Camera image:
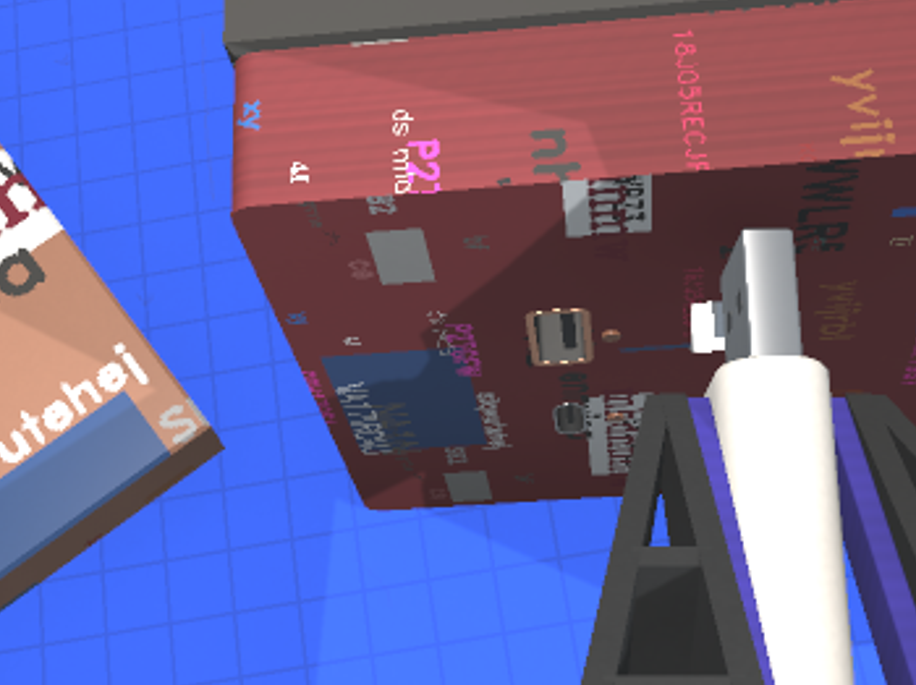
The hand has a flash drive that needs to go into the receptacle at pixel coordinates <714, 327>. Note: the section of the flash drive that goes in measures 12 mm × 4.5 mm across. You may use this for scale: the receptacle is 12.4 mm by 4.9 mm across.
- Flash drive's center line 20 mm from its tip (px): (770, 467)
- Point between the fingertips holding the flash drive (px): (762, 420)
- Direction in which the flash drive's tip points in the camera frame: [0.00, -0.94, 0.35]
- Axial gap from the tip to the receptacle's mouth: 3.1 mm
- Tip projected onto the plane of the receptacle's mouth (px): (751, 222)
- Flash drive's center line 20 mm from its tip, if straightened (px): (780, 461)
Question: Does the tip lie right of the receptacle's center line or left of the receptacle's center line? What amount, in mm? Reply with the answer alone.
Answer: 4.6 mm right
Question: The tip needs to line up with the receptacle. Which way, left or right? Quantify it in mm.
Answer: 4.6 mm left
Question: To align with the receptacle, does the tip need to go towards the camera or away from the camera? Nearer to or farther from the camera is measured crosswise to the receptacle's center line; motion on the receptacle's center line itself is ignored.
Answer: Away
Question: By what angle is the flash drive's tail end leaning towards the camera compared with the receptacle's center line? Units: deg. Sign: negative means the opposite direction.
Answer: -5
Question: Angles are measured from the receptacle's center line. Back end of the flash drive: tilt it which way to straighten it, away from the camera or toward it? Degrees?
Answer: Toward the camera, 5°
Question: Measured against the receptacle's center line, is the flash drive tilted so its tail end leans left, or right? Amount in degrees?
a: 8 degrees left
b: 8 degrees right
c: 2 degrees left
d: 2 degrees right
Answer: c
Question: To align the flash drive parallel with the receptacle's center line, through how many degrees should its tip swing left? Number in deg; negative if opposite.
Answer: +2
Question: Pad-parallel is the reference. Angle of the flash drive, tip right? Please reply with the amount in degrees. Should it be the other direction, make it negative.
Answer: 0
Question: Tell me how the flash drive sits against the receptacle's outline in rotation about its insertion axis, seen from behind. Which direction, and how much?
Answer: Clockwise, 7 degrees
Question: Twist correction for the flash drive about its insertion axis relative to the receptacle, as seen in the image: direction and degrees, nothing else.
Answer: counterclockwise 7°
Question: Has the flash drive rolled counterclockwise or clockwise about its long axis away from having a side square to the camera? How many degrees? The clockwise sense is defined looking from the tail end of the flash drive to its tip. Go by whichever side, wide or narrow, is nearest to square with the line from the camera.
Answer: 11 degrees clockwise
